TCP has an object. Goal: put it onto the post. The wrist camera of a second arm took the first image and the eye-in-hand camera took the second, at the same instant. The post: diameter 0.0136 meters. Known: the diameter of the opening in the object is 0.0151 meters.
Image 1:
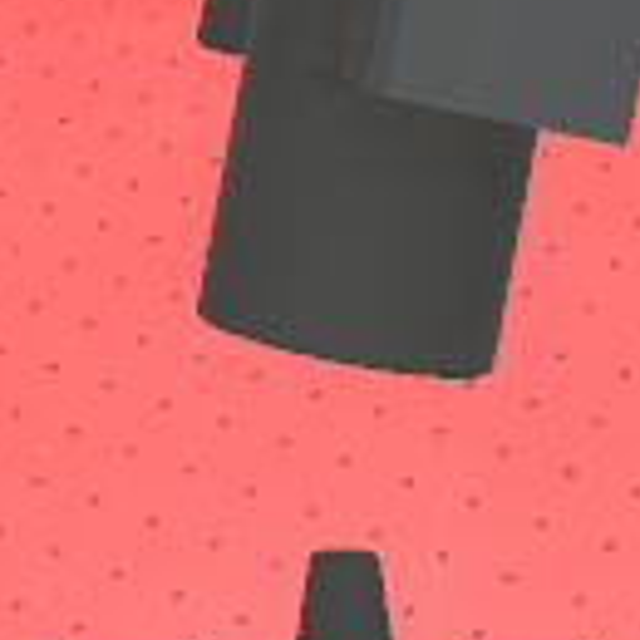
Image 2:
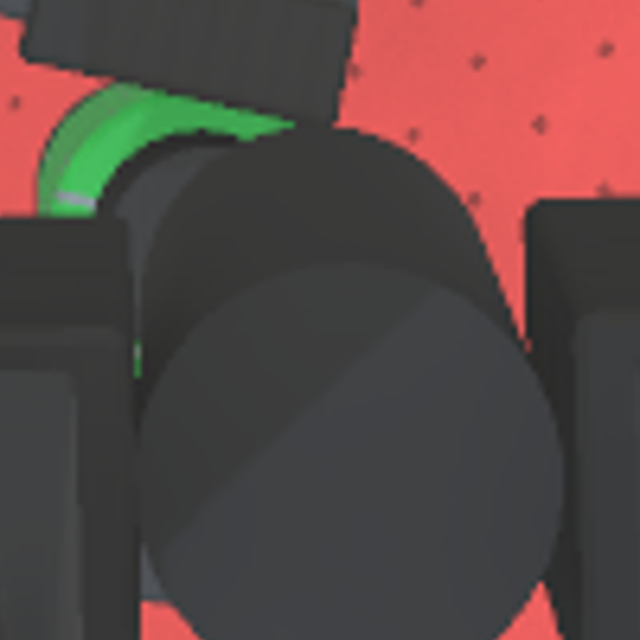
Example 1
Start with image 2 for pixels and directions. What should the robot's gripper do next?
Swing the object's tail end 3 degrees to the right and 10 degrees toward the top of the picture, pivoting on its leading end. Shift the object 4.0 mm to the left and 1.1 mm toward the top of the picture. Then slide it straight on.
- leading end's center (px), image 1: (343, 342)
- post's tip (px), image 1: (344, 556)
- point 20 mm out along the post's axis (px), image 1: (344, 210)
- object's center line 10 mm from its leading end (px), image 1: (374, 177)
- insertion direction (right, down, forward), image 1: [0.00, 1.00, 0.00]
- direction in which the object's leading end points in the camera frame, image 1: [-0.19, 0.98, 0.01]
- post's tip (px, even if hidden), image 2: (222, 267)
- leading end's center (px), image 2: (317, 303)
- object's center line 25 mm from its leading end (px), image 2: (344, 456)
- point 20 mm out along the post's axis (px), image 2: (249, 293)
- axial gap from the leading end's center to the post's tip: 11.8 mm
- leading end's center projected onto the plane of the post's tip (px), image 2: (297, 287)
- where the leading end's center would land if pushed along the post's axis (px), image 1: (343, 540)
